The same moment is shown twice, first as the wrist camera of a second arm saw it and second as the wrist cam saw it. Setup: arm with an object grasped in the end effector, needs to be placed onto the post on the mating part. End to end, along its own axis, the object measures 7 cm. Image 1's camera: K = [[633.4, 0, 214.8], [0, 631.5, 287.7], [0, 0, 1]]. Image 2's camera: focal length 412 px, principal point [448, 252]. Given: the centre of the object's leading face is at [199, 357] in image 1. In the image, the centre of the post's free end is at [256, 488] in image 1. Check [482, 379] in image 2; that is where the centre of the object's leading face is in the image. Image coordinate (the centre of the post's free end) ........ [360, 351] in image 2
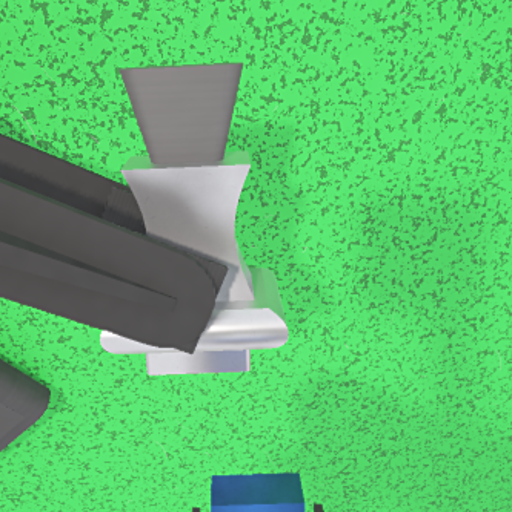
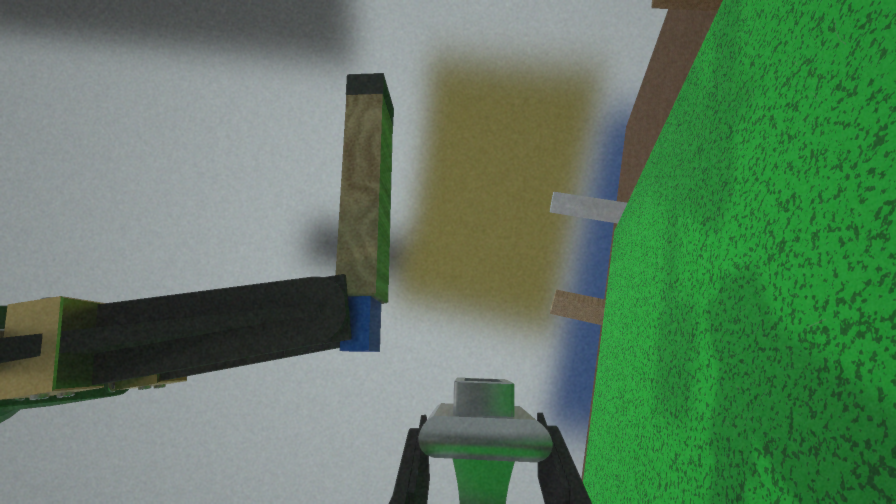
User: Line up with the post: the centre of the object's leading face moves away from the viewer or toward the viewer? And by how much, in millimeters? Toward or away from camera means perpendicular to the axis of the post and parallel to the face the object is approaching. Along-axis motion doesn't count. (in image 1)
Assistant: toward, 41.4 mm
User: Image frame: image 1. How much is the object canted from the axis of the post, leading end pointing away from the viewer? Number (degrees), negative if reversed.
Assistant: 3
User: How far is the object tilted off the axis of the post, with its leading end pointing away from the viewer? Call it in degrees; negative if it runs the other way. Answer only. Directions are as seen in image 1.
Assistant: 3
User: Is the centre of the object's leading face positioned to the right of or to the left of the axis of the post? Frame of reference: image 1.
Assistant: left
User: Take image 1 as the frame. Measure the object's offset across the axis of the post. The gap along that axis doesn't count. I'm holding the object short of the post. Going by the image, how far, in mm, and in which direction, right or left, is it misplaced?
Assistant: 11.3 mm, left
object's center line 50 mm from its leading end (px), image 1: [187, 161]
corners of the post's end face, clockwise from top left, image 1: [211, 475], [299, 472], [305, 503], [210, 506]
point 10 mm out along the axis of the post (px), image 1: [255, 445]
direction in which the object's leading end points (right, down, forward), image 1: [0.05, 0.93, 0.37]
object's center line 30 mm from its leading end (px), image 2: [481, 488]
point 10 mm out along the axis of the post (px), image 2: [359, 381]
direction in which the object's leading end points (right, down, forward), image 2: [0.03, -0.97, 0.25]
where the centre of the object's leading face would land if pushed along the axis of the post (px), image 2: [481, 349]
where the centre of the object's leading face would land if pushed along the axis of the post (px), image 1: [201, 389]
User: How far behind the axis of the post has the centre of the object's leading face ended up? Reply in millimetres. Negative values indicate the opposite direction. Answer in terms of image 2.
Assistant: -16.6
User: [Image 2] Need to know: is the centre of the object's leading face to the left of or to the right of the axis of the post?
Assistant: right
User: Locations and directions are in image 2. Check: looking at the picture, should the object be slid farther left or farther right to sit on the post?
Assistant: Farther left
